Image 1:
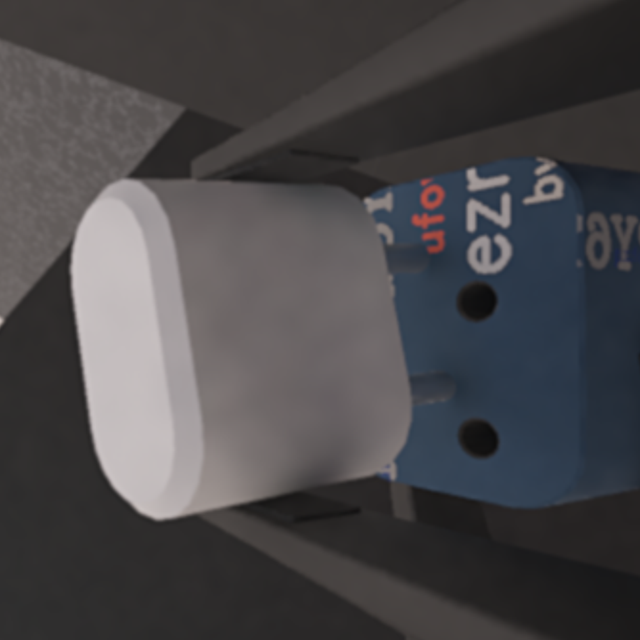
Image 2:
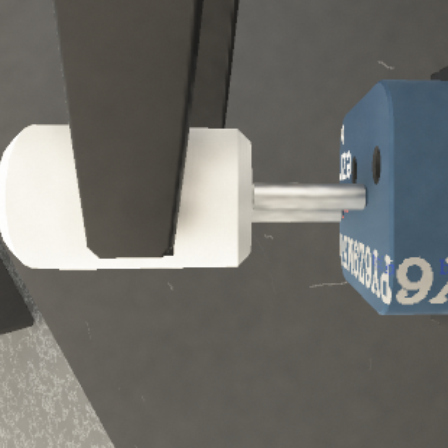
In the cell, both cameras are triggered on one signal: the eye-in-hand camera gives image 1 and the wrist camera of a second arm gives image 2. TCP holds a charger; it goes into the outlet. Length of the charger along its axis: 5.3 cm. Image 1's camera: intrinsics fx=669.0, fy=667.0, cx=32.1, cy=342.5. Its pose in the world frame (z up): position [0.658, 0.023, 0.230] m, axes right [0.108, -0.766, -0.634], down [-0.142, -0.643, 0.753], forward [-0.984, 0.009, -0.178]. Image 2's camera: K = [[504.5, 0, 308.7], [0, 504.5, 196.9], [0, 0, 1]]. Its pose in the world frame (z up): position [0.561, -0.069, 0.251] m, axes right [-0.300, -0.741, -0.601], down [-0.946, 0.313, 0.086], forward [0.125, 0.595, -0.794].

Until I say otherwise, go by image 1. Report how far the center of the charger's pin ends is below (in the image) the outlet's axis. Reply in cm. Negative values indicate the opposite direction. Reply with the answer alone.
-0.72
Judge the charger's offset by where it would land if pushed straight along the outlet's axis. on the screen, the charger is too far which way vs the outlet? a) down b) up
b
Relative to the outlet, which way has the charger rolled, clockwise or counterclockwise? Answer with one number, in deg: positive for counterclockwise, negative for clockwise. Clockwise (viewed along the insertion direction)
9
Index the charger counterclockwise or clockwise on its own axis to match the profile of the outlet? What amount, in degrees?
Clockwise, 9°
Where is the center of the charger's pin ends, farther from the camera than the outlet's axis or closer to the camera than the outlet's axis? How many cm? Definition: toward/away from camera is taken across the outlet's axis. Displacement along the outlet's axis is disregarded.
Farther, 0.59 cm
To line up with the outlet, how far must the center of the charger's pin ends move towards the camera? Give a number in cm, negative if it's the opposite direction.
0.59
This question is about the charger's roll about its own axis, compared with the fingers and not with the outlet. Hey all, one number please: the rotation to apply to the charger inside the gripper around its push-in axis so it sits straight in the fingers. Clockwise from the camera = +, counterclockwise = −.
9°
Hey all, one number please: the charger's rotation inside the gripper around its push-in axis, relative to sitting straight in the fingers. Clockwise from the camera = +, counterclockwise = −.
-9°
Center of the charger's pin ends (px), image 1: x=430, y=321
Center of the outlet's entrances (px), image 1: x=477, y=370
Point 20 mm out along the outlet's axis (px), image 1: x=373, y=376
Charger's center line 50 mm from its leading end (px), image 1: x=139, y=347
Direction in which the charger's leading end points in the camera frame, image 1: [0.91, -0.07, 0.40]
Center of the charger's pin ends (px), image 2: x=352, y=204
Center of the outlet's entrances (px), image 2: x=364, y=168
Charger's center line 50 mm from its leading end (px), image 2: x=63, y=204
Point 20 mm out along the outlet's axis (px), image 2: x=245, y=168
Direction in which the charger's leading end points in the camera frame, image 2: [0.99, 0.00, 0.14]
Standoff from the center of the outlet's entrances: 0.07 cm
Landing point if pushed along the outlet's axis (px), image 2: x=356, y=204
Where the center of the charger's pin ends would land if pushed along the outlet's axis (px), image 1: x=434, y=320
